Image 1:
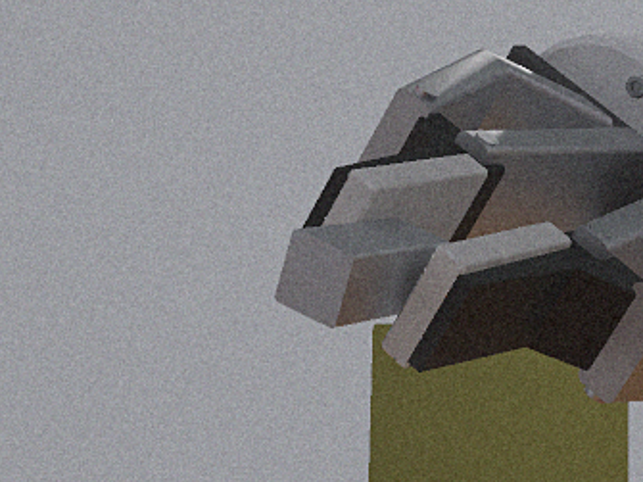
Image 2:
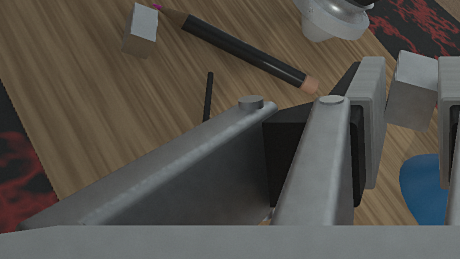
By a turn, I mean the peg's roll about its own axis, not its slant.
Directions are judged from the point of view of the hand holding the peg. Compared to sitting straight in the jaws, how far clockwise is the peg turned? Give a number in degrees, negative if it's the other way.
16.2
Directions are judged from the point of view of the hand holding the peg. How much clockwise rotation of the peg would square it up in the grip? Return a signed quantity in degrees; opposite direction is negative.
-16.2
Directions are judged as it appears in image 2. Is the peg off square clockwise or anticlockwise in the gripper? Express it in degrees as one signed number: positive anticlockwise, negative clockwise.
-16.2
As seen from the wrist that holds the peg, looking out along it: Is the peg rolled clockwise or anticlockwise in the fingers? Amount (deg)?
16.2° clockwise
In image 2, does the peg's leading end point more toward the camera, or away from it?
Away
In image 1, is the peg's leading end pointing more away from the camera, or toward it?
Toward
